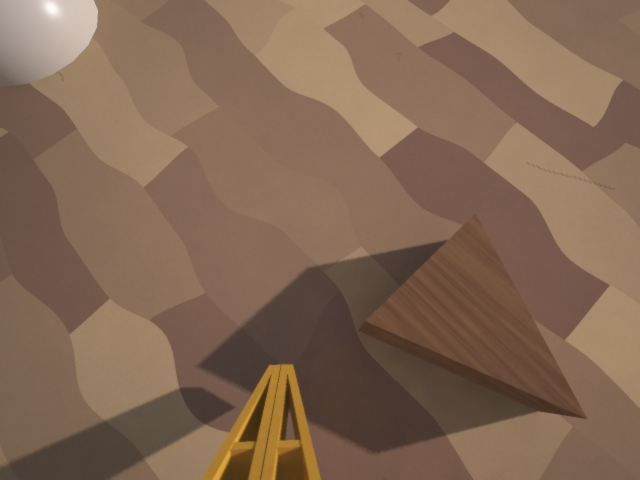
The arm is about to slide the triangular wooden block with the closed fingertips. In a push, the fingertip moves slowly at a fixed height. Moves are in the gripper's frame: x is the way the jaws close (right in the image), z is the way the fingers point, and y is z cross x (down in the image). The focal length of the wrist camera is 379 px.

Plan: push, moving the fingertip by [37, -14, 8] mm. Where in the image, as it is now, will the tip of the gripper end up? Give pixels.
[423, 310]

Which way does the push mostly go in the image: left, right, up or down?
right

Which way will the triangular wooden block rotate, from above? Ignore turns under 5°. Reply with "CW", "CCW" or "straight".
CW
